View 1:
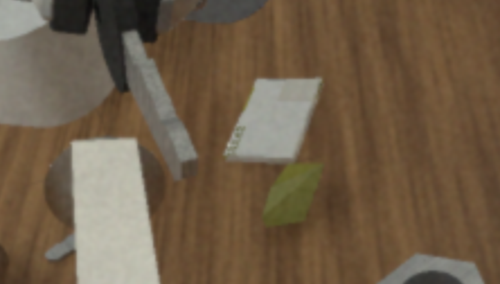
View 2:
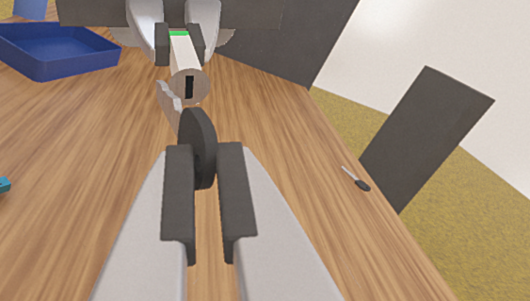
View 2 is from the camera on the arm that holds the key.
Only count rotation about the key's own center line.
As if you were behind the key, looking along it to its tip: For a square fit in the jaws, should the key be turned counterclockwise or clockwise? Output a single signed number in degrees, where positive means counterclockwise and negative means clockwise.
11

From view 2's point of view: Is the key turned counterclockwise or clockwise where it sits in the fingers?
Clockwise
